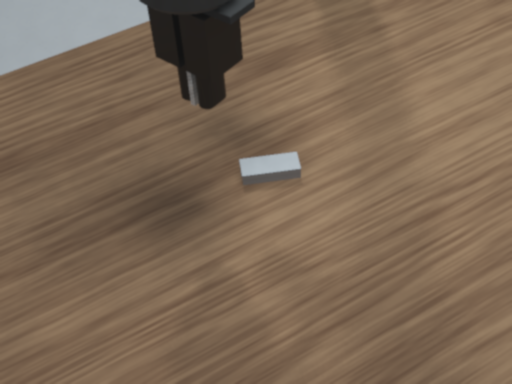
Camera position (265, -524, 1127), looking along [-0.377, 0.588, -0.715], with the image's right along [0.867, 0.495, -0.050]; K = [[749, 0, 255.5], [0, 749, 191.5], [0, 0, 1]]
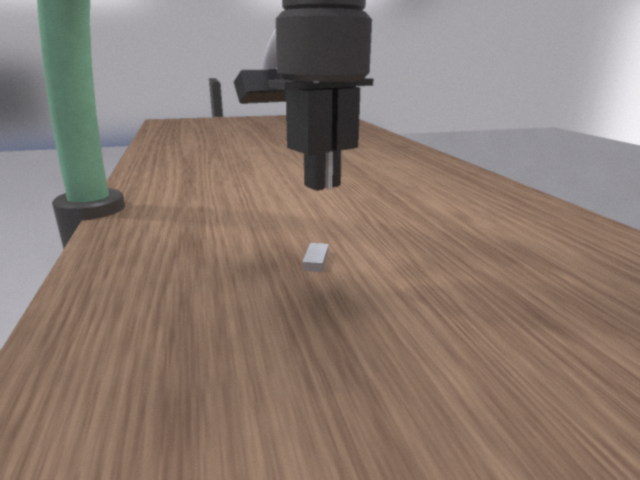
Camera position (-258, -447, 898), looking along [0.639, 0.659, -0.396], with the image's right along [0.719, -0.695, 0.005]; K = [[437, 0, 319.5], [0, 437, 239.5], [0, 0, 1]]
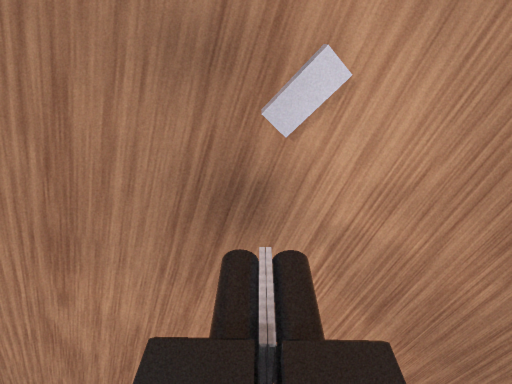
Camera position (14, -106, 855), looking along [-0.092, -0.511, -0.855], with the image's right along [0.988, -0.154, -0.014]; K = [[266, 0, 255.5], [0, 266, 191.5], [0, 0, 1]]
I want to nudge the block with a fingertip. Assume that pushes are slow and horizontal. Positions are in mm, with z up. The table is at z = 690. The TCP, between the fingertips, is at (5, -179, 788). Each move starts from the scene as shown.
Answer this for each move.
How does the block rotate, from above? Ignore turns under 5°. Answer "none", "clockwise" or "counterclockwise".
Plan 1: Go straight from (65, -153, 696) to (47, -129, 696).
counterclockwise
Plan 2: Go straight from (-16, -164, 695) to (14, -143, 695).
clockwise
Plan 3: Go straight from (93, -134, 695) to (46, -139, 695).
counterclockwise
